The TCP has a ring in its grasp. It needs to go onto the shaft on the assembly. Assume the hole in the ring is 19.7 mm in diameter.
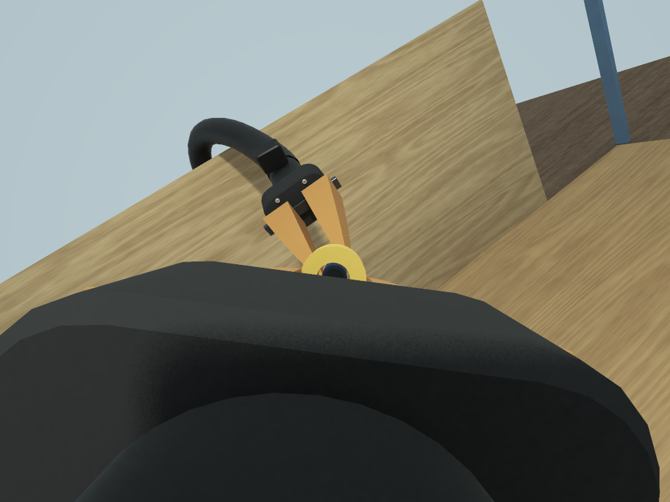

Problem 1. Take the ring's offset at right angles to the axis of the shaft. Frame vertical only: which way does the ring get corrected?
Toward the bottom
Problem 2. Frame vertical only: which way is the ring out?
Toward the top
